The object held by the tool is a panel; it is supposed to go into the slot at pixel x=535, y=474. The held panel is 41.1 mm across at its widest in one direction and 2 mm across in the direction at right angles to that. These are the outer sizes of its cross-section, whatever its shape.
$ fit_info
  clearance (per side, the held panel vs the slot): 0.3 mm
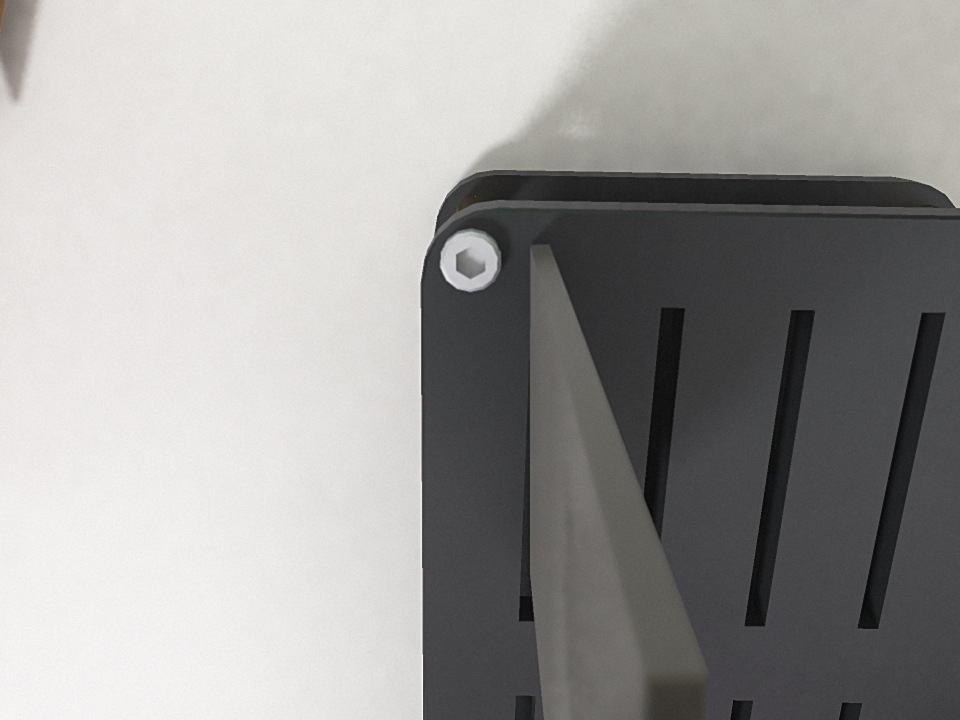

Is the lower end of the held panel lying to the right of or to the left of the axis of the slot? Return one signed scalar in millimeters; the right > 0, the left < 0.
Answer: 1.2

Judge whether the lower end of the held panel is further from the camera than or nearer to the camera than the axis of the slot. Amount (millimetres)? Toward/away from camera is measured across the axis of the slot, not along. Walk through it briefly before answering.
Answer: Leading end at (538, 420), slot at (535, 474)
Gap along the axis ≈ 0.2 mm
Pushed straight in, it lands at (538, 419)
Its miss has a component of 54.3 px nearer to the camera
Scale that way ≈ 7.73 px/mm
Offset = 54.3 / 7.73 = 7.0 mm
Final answer: nearer, 7.0 mm

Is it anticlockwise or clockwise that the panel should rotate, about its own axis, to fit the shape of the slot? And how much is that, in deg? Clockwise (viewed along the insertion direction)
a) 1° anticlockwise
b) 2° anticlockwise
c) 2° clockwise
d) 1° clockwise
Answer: c

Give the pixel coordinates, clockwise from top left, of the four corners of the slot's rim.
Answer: (531, 305), (555, 305), (539, 621), (518, 621)

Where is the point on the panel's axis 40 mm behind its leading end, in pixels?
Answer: (575, 649)

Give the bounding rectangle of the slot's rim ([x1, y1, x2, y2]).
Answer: [518, 305, 555, 621]

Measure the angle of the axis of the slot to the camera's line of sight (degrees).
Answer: 28°

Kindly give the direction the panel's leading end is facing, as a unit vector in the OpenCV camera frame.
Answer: [0.01, -0.33, 0.94]

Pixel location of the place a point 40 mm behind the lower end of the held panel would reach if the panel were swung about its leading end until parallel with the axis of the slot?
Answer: (573, 651)
